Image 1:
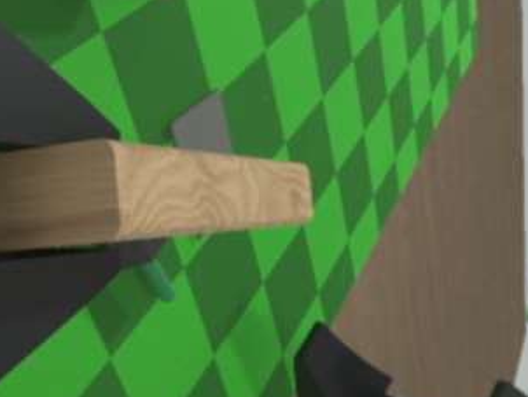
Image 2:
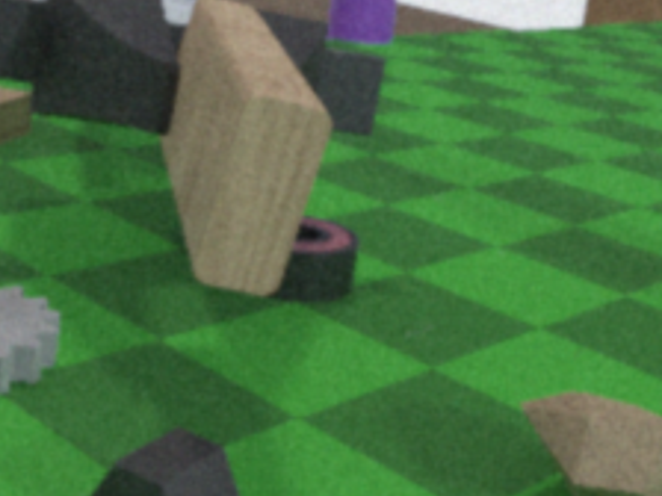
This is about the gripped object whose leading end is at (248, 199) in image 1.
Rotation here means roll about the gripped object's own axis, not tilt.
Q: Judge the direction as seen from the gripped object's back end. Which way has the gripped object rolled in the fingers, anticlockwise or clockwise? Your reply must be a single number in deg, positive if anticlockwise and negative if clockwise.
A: 6
